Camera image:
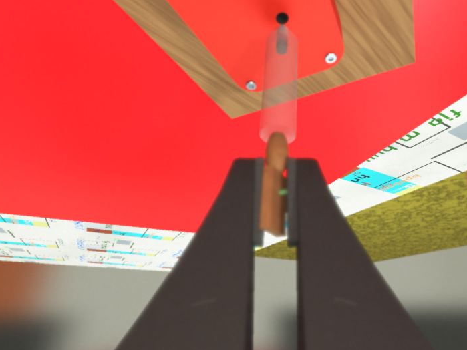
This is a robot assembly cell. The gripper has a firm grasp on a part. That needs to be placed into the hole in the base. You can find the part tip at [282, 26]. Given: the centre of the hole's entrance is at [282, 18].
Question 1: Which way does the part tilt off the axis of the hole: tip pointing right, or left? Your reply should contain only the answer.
right
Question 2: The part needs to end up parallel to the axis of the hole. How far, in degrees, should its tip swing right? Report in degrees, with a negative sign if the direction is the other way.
-2
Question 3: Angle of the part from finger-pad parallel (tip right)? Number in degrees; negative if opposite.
2
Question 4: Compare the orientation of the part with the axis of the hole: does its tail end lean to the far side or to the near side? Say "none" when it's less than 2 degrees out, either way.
none
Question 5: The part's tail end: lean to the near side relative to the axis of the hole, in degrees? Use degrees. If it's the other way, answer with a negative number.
0
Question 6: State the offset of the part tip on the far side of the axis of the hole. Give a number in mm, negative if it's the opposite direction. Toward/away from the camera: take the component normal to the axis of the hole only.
1.4
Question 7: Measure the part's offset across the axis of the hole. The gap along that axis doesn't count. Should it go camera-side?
Yes.
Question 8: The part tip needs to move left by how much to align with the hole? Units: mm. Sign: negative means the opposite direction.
0.1
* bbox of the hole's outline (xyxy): [275, 12, 288, 24]
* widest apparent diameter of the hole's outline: 13 px
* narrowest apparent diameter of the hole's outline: 12 px
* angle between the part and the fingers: 2 degrees
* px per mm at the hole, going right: 3.2
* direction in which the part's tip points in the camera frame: [0.03, -0.91, 0.40]
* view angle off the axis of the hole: 36 degrees
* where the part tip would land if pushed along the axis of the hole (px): [282, 22]
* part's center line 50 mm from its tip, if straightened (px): [284, 165]
